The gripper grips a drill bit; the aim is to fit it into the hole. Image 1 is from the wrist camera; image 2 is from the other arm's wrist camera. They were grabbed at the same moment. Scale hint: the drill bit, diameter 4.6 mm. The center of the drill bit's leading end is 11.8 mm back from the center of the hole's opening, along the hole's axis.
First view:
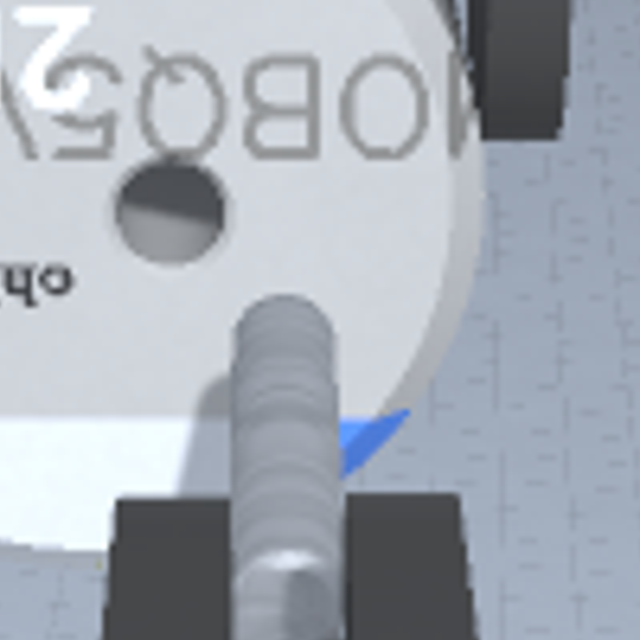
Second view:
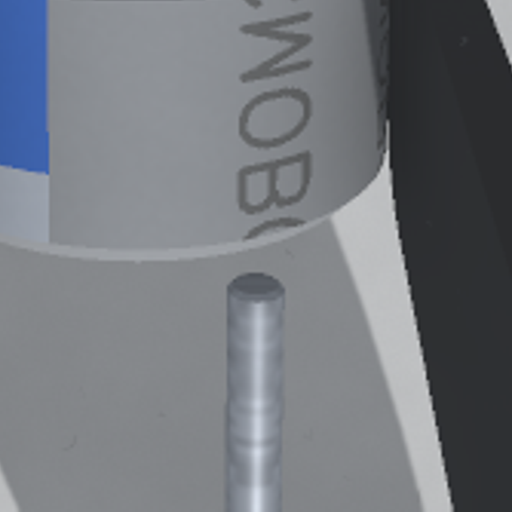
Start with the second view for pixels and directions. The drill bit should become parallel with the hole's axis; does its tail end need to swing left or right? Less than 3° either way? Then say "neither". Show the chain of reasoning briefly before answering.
Leading end at (255, 283)
10 mm back along its center line: (254, 398)
If it were straight, that would be at (254, 398)
The difference has a component of 0.0 px left
At about 12.36 px/mm, that's 0.0 / 12.36 = 0.0 mm
Its tail end leans asin(0.0 / 10) = 0° that way
=> neither
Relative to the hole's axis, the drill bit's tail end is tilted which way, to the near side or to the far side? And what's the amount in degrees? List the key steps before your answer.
Leading end at (255, 283)
10 mm back along its center line: (254, 398)
If it were straight, that would be at (254, 398)
The difference has a component of 0.0 px to the far side
At about 6.53 px/mm, that's 0.0 / 6.53 = 0.0 mm
Its tail end leans asin(0.0 / 10) = 0° that way
=> 0°
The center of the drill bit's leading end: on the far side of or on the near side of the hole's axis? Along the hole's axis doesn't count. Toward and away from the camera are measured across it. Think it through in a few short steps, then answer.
The second view: leading end at (255, 283), hole at (190, 155)
The first view: leading end at (283, 339), hole at (170, 216)
Let g be the gap along the axis, d the offset away from the second view's camera, and s the offset to the right in the second view
s ≈ 5.2 mm
In the second view it looks 10.0 mm out along the axis: 0.92 g - 0.4 d + 0.01 s = 10.0
In the first view it looks 5.1 mm out along the axis: 0.3 g + 0.95 d - 0.11 s = 5.1
Solving: g = 11.8 mm, d = 2.2 mm
=> far side
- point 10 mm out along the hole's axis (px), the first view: (165, 283)
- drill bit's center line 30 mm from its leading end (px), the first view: (287, 601)
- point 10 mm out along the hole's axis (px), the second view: (190, 274)
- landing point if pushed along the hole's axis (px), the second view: (257, 144)
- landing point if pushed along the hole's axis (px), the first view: (282, 257)
